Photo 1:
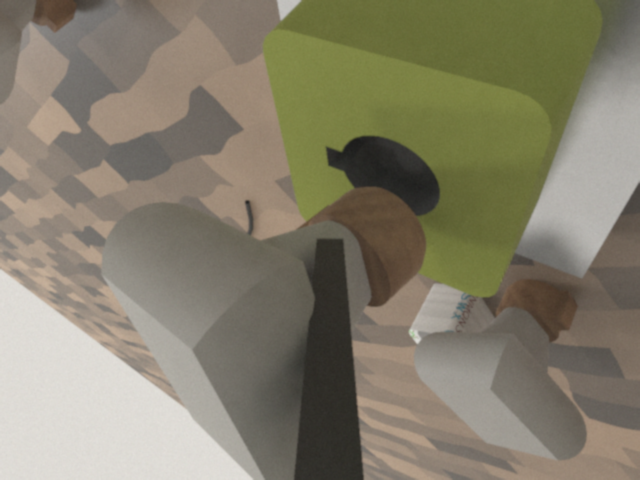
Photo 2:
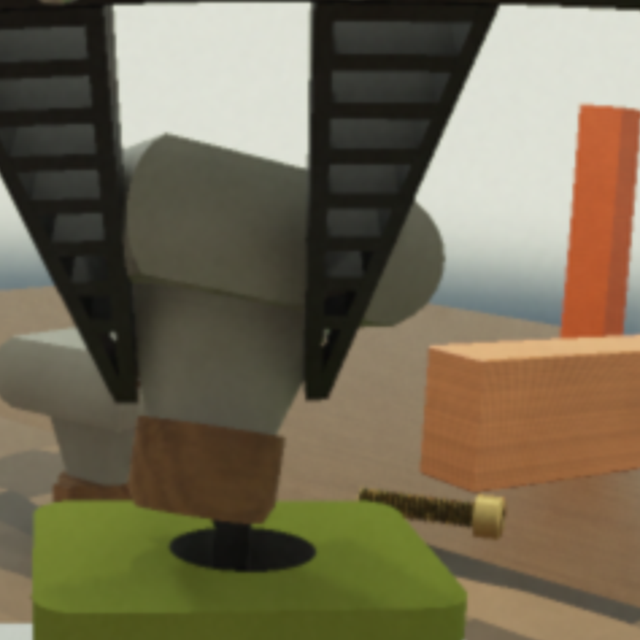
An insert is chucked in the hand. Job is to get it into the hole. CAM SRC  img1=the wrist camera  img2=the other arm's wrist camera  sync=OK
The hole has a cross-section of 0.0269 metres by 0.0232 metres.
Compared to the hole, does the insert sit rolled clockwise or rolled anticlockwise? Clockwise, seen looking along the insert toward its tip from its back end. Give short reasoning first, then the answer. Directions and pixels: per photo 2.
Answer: Across its tip, its midline runs from [139, 507] to [255, 521]
Matched to the hole, that would run from [135, 505] to [261, 523]
So it's rolled about 17° anticlockwise
So: Anticlockwise
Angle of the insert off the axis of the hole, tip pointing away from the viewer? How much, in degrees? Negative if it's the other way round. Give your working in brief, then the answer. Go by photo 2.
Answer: If it were straight, the insert would be seen about 74° from end-on
It's seen about 87° from end-on
Its back end leans 87 - 74 = 13° away from the viewer, so its tip points toward the viewer
So: -13
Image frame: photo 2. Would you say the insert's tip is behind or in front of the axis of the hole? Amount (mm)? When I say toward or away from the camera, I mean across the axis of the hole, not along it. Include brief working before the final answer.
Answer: Photo 2: tip at [198, 514], hole at [242, 548]
Photo 1: tip at [388, 226], hole at [388, 178]
Let g be the gap along the axis, d the offset away from photo 2's camera, and s the offset to the right in photo 2
s ≈ -6.9 mm
In photo 2 it looks 4.9 mm out along the axis: 0.95 g + 0.31 d + 0.01 s = 4.9
In photo 1 it looks 5.7 mm across the axis (right is positive): -0.97 d - 0.24 s = 5.7
Solving: g = 6.6 mm, d = -4.2 mm
So: 4.2 mm in front
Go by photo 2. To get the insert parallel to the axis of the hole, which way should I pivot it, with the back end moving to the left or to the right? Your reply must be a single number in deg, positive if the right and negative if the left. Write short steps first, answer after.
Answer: Tip at [198, 514]
50 mm back along its center line: [248, 192]
If it were straight, that would be at [211, 182]
The difference has a component of 37.0 px to the right
At about 6.7 px/mm, that's 37.0 / 6.7 = 5.5 mm
Its back end leans asin(5.5 / 50) = 6° that way, so its tip points to the left
So: -6
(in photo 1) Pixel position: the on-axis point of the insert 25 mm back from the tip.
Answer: [306, 296]
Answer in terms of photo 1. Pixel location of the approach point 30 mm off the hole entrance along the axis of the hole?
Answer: [316, 288]
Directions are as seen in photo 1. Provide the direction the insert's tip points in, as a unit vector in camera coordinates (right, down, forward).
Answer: [0.69, -0.55, 0.46]
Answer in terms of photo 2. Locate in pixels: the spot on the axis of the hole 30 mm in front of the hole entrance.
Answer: [250, 359]
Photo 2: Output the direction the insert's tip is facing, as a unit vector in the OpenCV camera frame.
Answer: [-0.15, 0.99, 0.03]
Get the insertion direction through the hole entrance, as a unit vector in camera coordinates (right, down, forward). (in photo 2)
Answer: [-0.06, 0.96, 0.28]
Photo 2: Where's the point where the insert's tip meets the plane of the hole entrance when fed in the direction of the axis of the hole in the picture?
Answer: [197, 555]
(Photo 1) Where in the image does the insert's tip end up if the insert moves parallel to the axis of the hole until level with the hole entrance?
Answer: [401, 205]
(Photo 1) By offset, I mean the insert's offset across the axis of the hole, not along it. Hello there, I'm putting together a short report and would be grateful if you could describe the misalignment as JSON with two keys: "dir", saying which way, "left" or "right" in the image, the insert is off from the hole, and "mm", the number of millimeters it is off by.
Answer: {"dir": "right", "mm": 5.5}
